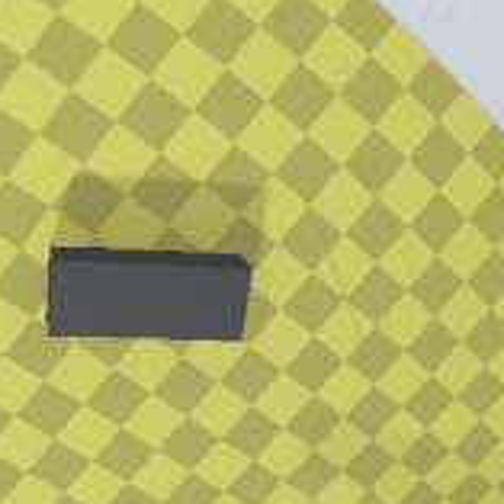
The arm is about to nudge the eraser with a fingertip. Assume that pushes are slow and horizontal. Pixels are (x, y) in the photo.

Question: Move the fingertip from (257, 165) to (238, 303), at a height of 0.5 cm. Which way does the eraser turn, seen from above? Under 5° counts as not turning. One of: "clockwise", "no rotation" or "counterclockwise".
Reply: clockwise
